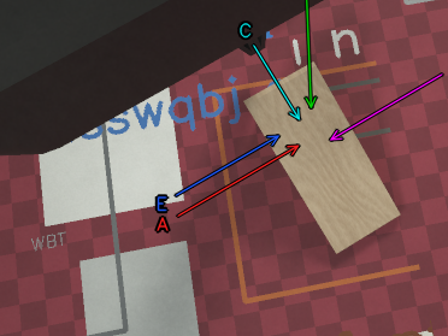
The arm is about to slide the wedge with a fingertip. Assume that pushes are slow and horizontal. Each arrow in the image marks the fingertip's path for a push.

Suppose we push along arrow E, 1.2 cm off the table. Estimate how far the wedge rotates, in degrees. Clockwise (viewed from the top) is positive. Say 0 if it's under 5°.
12
